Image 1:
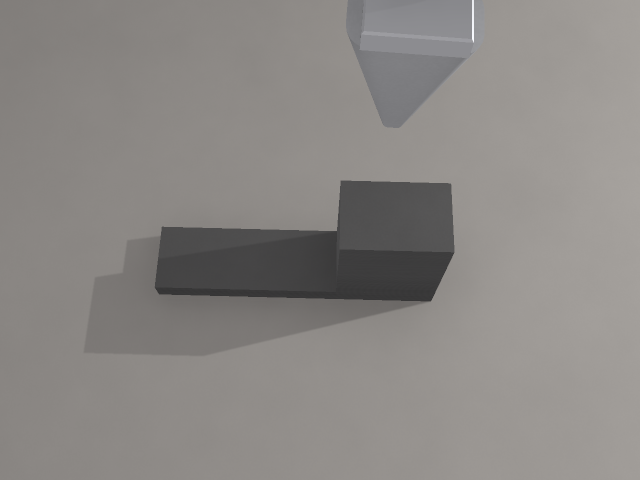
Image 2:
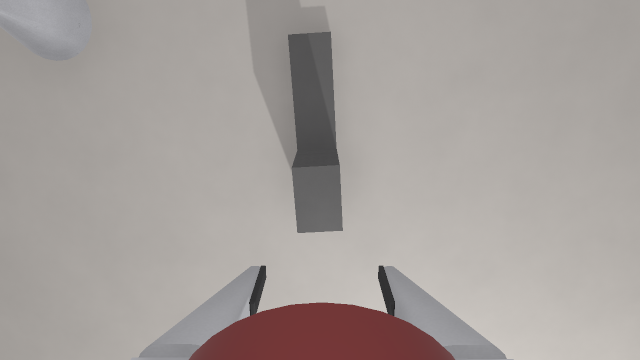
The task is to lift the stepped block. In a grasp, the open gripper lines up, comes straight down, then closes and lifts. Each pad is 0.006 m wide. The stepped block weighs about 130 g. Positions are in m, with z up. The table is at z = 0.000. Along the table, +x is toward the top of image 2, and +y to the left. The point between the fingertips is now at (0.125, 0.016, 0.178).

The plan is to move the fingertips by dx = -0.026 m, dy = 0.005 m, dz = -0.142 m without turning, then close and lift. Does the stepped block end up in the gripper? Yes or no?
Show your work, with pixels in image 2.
Open fingertips: (289, 202) and (343, 202)
Their height above the table: 0.036 m
Way in: clear.
The fingers overlap it by 0.032 m from their tips.
Width at the pads: 0.033 m
Once gripped, the pads press on it head-on.
Weight: about 130 g
Center of mass: (317, 163), 0.030 m horizontally from the middle of where it's gripped
The pads can hold that.
Answer: Yes

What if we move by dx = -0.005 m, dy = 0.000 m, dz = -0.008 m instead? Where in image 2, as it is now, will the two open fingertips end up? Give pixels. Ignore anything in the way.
(269, 270) and (374, 270)

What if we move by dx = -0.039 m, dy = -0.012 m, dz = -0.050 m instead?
(304, 283) and (381, 283)
